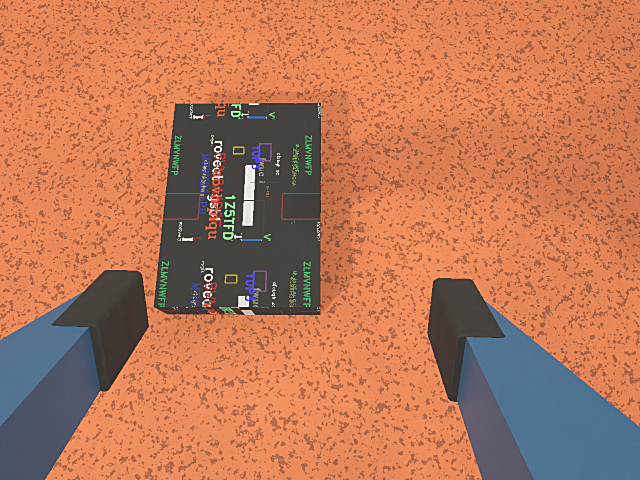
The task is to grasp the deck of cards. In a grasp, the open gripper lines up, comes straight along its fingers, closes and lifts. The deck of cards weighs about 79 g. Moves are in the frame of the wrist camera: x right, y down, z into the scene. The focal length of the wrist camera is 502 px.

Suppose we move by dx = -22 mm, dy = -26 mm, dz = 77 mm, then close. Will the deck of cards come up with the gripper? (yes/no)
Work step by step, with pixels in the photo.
Open fingertips: (158, 214) and (335, 219)
Their height above the table: 12 mm
Way in: clear.
The fingers overlap it by 13 mm from their tips.
Width at the pads: 62 mm
Once gripped, the pads press on it head-on.
Weight: about 79 g
Center of mass: (245, 206)
The pads can hold that.
Answer: yes

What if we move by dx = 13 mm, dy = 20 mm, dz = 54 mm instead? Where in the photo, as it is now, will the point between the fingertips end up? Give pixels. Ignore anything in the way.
(333, 340)

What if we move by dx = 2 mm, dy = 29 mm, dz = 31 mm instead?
(301, 381)
